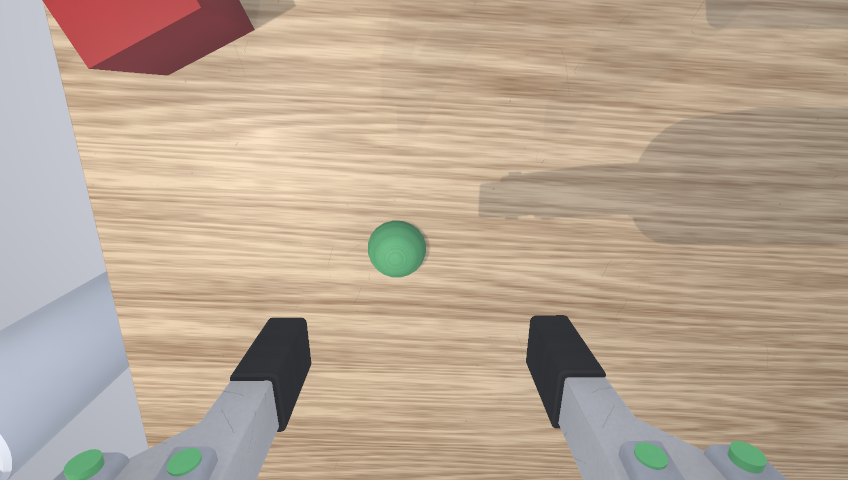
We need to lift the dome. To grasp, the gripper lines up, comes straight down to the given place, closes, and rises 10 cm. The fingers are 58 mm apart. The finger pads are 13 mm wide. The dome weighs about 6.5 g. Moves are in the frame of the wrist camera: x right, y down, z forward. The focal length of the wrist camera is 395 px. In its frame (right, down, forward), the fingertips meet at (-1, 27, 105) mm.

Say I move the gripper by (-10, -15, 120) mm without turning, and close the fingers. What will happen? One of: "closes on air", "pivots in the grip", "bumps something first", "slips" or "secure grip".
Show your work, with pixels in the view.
Open fingertips: (353, 260) and (455, 259)
Their height above the table: 11 mm
Way in: clear.
The fingers overlap it by 6 mm from their tips.
They meet a corner or a slope.
That's too steep for friction to hold.
Answer: slips
